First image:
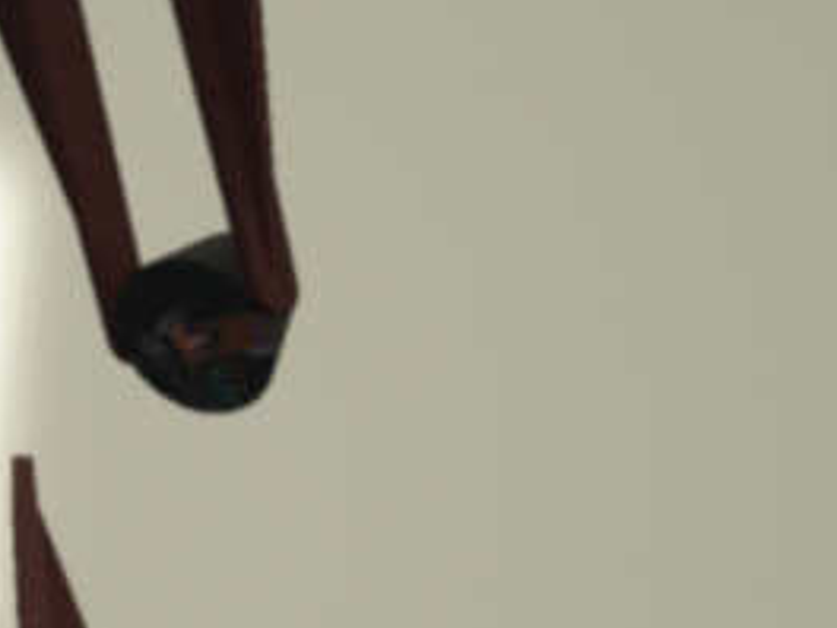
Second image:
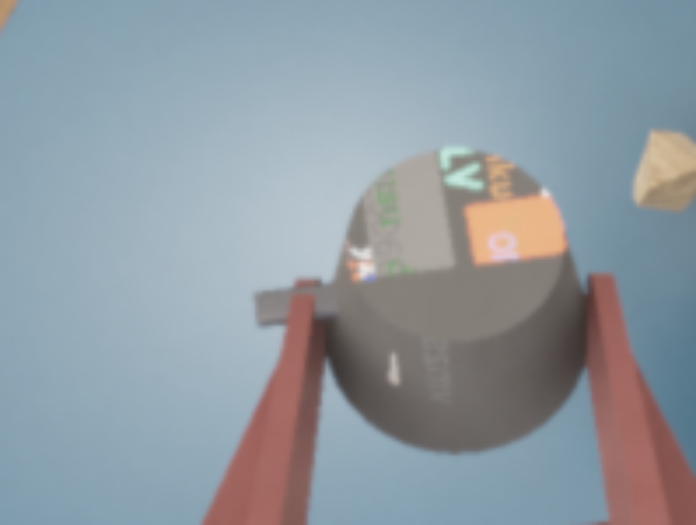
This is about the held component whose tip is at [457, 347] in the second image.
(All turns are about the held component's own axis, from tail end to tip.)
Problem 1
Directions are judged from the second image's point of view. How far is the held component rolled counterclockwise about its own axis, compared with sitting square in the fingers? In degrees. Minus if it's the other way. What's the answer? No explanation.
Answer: +8
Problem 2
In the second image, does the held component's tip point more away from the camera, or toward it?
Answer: Away
